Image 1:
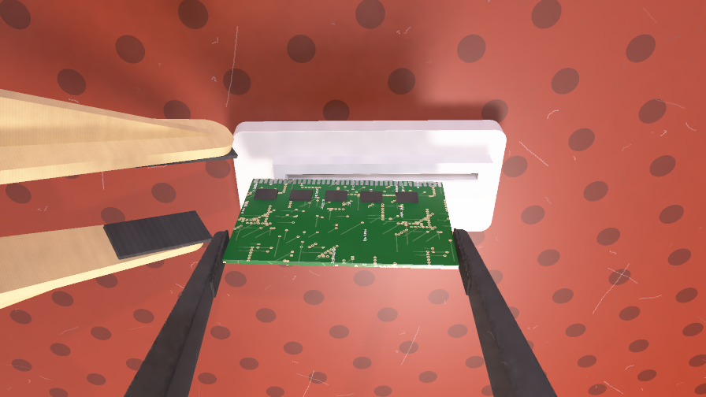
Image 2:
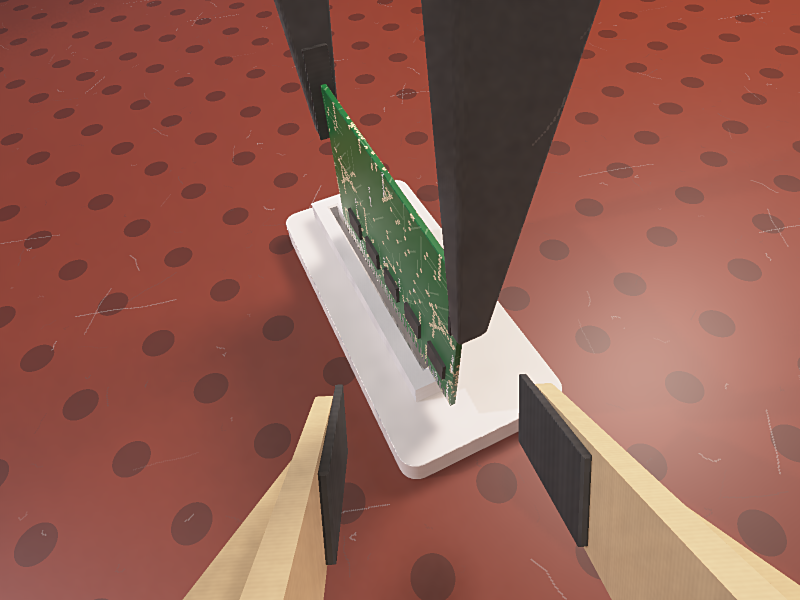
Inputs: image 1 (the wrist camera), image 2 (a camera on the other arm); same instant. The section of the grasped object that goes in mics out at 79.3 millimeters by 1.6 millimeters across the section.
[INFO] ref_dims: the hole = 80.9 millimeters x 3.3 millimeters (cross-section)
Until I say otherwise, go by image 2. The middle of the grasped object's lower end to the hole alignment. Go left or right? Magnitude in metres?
0.005 m left
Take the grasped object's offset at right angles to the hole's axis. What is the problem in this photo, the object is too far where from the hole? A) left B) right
B
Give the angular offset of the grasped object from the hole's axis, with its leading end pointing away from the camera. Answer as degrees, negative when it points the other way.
3
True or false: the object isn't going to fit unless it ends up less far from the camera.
False
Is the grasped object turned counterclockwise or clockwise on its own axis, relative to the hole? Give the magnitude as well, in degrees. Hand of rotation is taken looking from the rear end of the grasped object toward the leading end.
0°
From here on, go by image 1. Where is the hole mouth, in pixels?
[382, 178]
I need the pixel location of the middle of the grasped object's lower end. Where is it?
[346, 181]
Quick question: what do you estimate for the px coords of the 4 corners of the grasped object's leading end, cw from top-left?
[257, 178], [437, 181], [437, 184], [257, 181]
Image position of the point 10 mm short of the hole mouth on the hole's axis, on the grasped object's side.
[384, 191]
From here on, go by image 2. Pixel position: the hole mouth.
[374, 274]
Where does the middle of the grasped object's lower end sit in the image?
[392, 301]
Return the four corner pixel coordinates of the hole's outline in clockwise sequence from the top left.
[329, 207], [337, 204], [433, 363], [423, 367]
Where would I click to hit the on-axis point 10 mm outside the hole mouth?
[371, 254]
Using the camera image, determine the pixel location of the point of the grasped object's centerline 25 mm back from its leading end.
[388, 248]
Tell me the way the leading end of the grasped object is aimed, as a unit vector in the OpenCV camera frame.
[0.04, 0.59, 0.81]
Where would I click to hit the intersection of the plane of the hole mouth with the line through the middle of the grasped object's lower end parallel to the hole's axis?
[393, 305]
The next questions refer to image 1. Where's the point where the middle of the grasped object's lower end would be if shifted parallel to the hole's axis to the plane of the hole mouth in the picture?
[346, 178]
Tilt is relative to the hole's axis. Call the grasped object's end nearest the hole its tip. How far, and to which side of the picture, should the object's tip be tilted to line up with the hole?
3° to the left
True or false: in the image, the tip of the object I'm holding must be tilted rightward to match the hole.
False
